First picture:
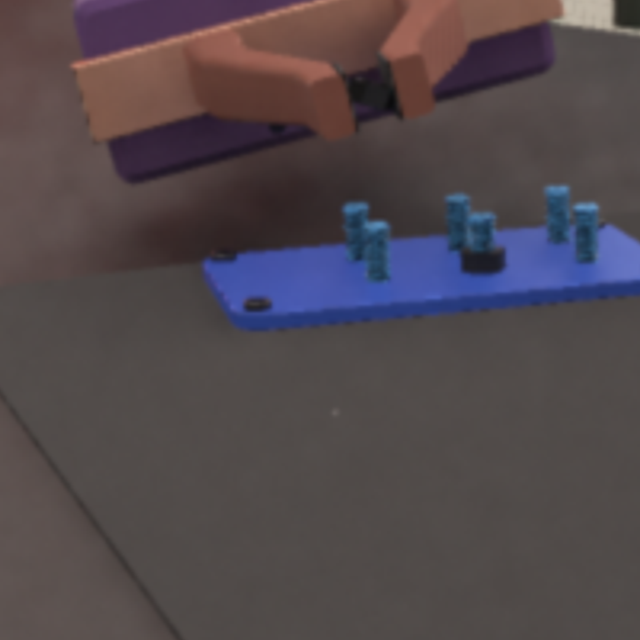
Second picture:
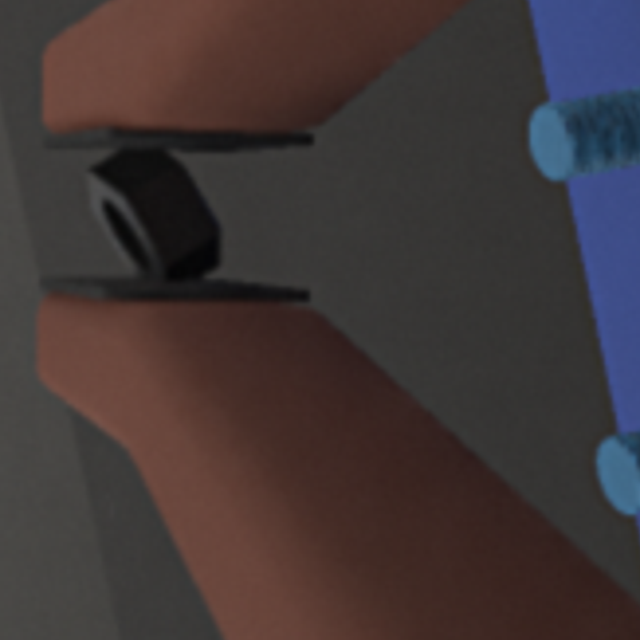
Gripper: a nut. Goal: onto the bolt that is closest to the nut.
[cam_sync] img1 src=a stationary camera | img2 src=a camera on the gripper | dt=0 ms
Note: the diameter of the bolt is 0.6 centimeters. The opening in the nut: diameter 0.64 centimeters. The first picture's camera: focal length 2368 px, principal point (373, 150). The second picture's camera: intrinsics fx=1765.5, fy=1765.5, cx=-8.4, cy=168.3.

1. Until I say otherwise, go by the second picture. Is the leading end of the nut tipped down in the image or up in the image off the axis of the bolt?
Up

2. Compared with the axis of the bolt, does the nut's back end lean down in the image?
Yes

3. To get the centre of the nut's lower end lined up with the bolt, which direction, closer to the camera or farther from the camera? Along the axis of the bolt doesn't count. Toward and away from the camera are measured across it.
Closer
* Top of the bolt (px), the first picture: (375, 224)
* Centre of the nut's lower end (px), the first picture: (367, 104)
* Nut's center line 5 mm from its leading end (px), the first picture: (374, 83)
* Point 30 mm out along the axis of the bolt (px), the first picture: (370, 95)
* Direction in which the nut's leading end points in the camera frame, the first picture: [-0.31, 0.94, 0.12]
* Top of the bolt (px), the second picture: (549, 143)
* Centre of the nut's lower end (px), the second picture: (184, 199)
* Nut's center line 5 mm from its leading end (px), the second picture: (127, 235)
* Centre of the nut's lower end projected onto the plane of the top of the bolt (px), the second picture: (534, 133)
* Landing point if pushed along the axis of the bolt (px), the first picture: (373, 226)

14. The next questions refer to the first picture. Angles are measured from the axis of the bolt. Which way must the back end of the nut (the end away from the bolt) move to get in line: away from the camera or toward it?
Toward it

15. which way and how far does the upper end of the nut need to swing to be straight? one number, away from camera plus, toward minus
-3°
